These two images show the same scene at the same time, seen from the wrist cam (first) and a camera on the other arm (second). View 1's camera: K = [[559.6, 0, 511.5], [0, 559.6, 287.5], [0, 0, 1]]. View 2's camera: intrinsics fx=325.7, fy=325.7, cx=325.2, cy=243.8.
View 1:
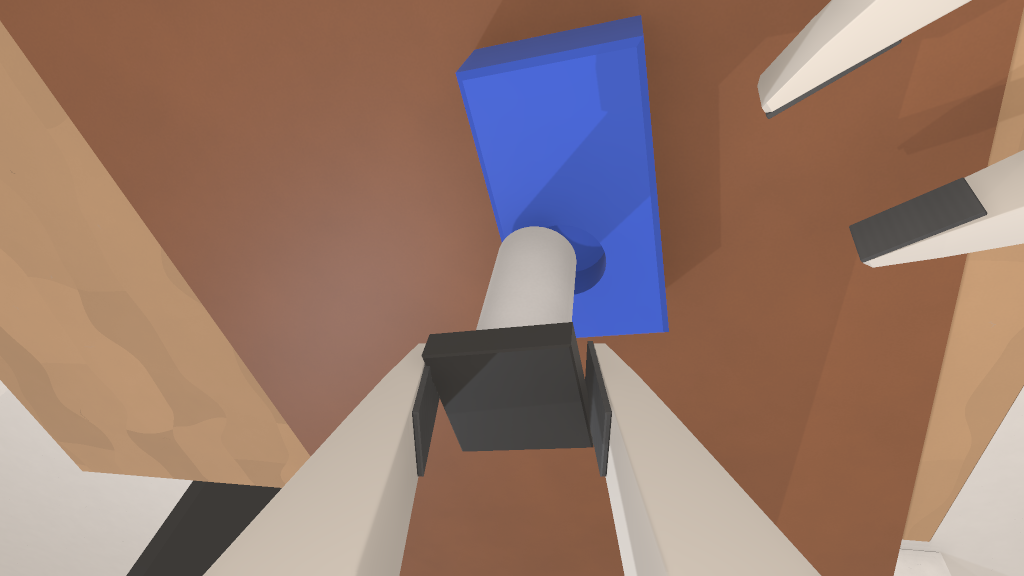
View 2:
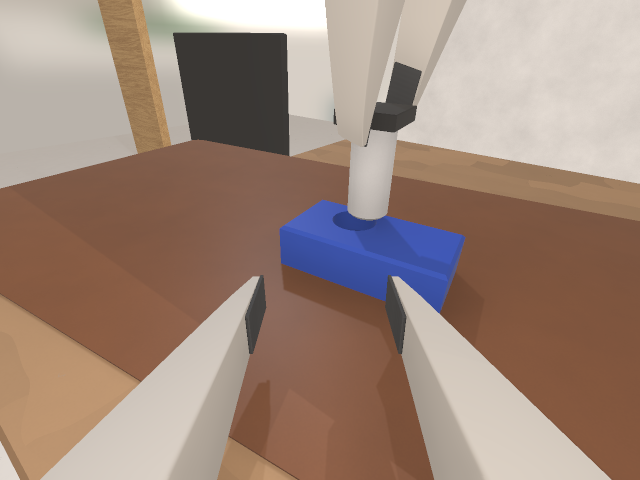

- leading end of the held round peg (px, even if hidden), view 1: (537,257)
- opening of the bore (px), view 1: (563,261)
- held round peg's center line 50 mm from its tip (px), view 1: (518,363)
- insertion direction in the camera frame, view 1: [0.16, -0.59, 0.79]
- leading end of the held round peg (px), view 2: (367,212)
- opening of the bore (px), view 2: (354,220)
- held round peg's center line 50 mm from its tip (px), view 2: (374,133)
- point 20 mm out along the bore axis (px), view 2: (356,191)
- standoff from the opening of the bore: 3.8 mm
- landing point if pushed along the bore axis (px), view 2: (366,217)
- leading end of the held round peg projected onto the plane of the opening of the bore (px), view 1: (538,251)
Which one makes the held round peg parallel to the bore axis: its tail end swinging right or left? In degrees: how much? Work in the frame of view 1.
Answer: left, 1°
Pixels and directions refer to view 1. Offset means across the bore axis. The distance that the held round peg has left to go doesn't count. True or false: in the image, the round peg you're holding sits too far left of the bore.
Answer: True
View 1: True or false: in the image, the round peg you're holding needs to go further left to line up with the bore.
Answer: False
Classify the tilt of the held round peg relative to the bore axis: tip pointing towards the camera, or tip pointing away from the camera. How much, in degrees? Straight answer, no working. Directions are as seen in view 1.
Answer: 0°
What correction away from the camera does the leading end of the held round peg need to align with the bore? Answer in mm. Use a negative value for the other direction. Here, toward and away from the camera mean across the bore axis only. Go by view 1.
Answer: 2.4
